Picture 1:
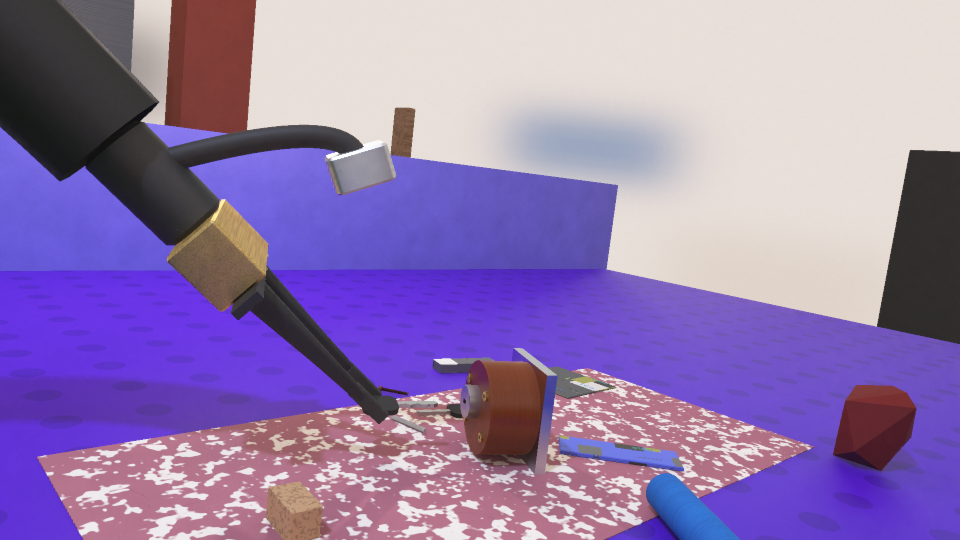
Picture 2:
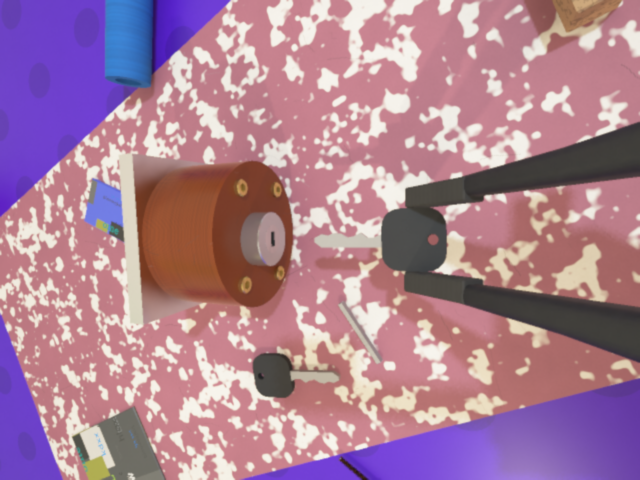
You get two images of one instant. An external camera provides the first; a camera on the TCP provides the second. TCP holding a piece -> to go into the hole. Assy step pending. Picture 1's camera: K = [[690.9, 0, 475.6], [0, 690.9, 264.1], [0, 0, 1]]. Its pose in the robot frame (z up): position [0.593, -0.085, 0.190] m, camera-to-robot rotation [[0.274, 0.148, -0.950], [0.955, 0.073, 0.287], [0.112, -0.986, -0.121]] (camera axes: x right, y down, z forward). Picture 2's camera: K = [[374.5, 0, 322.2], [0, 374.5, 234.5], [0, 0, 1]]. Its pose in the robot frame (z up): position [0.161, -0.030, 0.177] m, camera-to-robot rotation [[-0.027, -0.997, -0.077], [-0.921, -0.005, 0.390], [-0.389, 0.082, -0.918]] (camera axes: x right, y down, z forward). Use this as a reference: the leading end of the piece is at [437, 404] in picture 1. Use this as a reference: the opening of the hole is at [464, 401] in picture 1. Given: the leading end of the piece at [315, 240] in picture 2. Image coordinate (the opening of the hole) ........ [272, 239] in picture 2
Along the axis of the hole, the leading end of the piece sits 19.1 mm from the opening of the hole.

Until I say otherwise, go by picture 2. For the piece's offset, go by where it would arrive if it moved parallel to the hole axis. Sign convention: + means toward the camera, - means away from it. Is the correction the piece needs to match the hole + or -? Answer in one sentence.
The correction is +.
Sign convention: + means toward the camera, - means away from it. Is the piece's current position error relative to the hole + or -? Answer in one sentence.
The error is -.
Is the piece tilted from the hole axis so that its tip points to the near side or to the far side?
near side
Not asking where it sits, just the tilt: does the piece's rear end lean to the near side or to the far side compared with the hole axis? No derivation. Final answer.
far side
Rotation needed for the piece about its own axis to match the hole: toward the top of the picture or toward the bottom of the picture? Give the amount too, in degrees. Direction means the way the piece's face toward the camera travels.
Can't tell exactly from this view: somewhere between 8° up and 21° down. A closer look or another angle would help.
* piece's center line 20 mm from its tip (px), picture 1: [408, 404]
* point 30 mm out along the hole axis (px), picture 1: [422, 400]
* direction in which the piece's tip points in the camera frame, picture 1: [0.95, 0.04, 0.29]
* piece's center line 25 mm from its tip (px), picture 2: [374, 239]
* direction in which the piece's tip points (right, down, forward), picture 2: [-0.93, 0.01, 0.36]
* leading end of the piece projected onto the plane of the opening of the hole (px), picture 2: [275, 239]
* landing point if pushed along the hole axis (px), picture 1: [463, 404]
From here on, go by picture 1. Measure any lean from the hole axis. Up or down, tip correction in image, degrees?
Down 2°
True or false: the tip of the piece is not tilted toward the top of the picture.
False
